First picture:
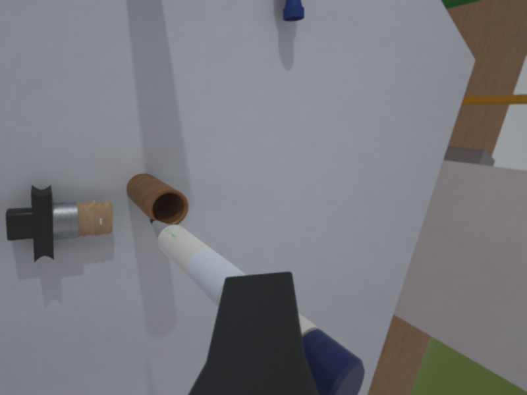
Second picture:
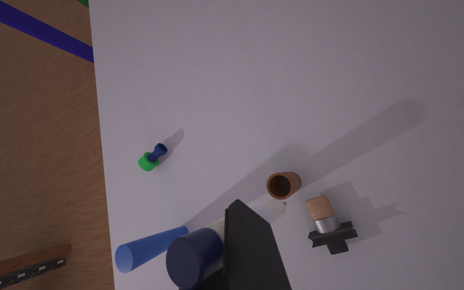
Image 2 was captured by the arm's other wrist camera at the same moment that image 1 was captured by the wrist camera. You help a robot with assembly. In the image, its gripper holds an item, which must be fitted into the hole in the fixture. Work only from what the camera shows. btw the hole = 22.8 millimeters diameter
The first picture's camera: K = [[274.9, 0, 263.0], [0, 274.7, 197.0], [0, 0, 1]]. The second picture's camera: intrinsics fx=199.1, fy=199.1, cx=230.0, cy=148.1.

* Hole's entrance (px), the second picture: (279, 186)
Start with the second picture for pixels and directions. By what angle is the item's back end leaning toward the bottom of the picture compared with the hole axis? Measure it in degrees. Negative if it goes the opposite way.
-1.4
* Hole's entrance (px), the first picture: (169, 208)
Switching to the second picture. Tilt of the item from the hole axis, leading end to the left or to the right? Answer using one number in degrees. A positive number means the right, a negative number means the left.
1.3
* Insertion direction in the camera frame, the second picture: [0.45, 0.09, 0.89]
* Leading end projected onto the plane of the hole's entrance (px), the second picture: (288, 201)
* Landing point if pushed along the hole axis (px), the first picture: (144, 213)
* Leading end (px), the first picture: (150, 220)
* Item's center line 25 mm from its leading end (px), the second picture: (278, 207)
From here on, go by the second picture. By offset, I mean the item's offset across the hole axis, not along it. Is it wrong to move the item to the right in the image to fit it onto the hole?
Yes
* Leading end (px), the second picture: (285, 203)
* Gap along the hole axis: 14.5 mm
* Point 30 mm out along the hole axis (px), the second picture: (271, 188)
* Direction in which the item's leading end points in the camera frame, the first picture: [-0.64, -0.23, 0.74]
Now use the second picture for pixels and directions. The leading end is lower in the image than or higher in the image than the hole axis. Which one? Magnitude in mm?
14.6 mm lower
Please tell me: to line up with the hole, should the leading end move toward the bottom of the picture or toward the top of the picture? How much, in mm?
14.6 mm up
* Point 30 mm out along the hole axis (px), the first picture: (186, 221)
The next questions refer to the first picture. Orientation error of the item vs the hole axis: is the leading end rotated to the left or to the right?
Left
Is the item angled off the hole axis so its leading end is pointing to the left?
Yes
